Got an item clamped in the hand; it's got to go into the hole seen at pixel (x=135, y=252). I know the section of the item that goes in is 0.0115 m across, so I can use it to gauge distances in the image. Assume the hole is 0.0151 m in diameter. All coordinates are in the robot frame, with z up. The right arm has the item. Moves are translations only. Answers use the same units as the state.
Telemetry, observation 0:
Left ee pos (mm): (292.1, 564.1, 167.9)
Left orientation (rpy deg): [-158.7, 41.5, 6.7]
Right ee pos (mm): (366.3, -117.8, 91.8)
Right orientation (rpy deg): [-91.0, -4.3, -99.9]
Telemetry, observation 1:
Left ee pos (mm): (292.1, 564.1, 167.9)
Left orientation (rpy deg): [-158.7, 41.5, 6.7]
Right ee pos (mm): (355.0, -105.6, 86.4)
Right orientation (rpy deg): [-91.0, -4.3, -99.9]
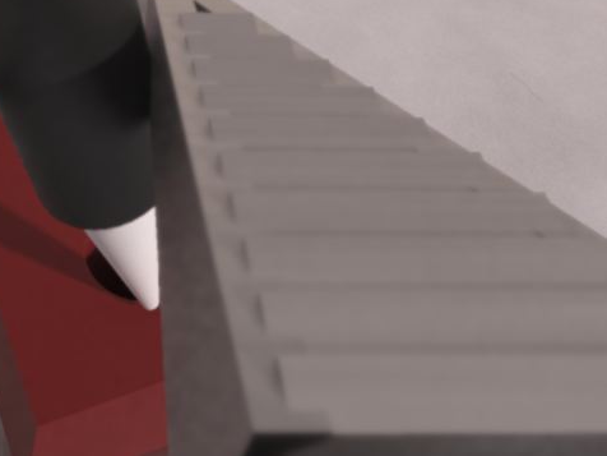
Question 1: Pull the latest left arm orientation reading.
[-158.7, 41.5, 6.7]
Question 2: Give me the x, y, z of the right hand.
(355.0, -105.6, 86.4)
